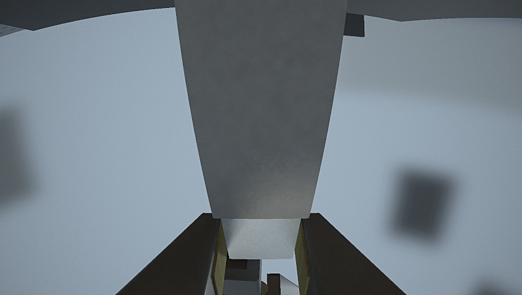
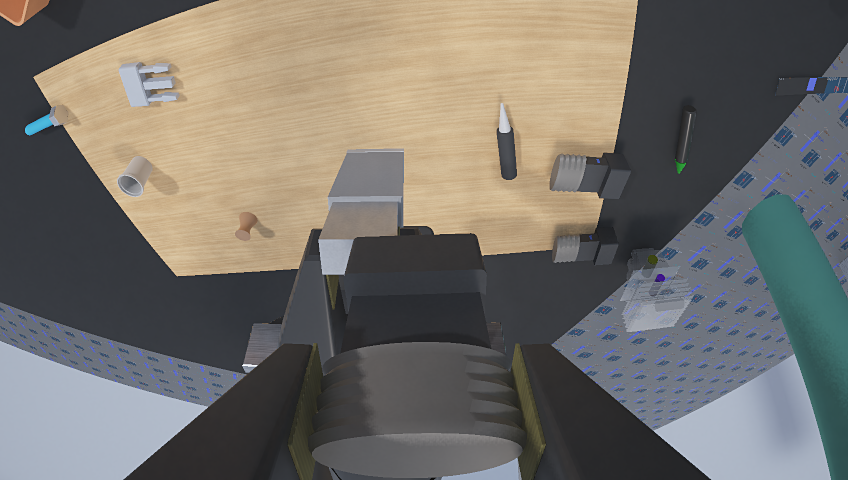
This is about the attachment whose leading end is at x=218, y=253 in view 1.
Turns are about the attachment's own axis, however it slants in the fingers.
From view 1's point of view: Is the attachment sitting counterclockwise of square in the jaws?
no

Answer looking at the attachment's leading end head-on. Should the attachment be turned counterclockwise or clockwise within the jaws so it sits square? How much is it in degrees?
2 degrees counterclockwise

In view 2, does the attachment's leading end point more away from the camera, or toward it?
away

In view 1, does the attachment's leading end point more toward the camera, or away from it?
toward
